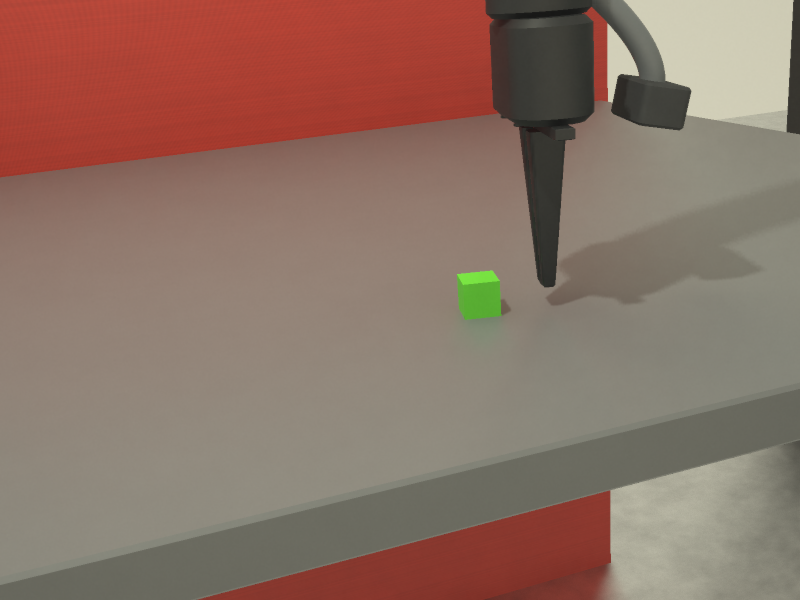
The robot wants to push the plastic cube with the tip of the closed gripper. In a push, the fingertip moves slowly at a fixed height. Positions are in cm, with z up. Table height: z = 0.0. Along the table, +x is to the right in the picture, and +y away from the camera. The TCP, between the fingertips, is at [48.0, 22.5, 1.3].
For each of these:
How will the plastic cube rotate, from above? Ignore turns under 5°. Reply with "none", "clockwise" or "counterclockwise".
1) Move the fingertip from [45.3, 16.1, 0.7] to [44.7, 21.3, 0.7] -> counterclockwise
